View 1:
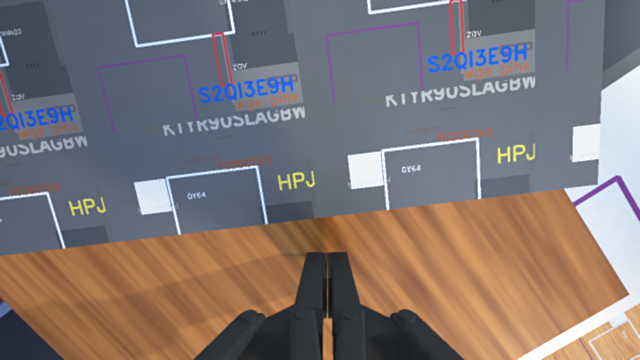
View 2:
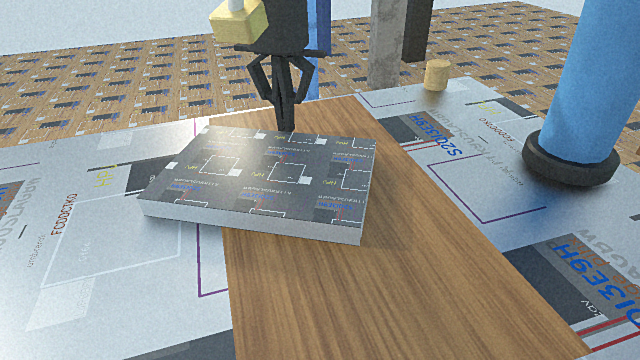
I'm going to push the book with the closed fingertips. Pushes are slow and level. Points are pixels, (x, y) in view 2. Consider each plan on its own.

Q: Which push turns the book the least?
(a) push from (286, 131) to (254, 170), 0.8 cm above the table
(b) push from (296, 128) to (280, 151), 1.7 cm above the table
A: (b)

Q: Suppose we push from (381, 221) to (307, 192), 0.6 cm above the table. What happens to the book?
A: It slides along with almost no turn.

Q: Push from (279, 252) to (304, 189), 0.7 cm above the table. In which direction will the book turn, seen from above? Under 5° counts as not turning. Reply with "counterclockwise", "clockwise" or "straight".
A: counterclockwise
